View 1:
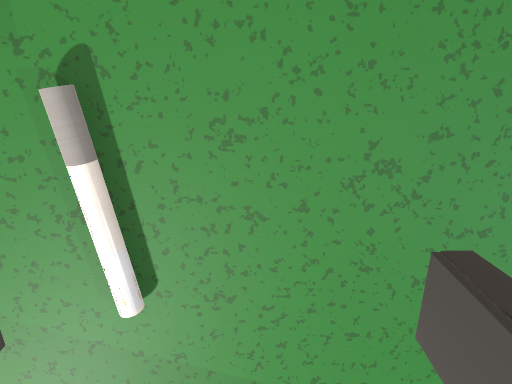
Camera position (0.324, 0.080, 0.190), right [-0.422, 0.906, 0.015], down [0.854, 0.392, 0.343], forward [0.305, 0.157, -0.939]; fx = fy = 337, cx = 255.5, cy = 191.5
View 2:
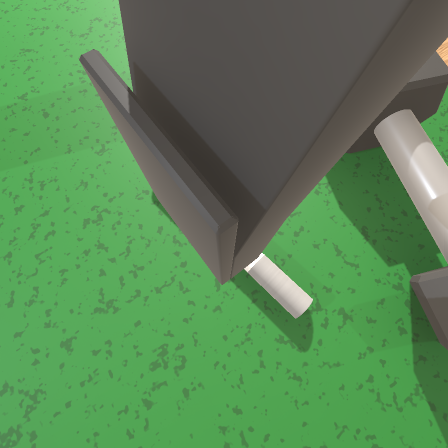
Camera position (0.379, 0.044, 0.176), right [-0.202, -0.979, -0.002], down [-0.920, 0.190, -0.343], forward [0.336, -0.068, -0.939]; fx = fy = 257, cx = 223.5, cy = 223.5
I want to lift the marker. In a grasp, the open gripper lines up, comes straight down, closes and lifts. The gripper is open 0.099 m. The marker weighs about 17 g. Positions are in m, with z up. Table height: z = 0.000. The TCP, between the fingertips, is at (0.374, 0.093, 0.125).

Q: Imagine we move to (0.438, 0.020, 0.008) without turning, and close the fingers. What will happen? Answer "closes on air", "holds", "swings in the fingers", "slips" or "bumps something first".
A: holds

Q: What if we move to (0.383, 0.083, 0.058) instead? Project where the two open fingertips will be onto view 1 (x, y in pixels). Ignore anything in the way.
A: (80, 208) and (316, 204)
